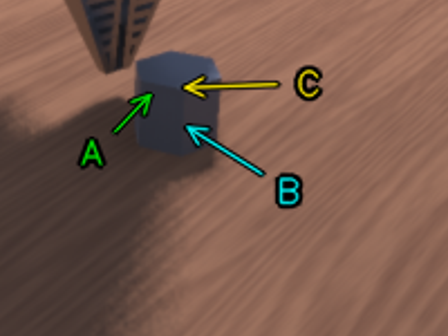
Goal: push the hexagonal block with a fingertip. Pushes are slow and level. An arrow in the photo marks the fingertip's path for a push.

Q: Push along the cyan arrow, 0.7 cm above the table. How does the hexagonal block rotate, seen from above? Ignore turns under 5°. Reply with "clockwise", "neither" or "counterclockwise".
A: neither
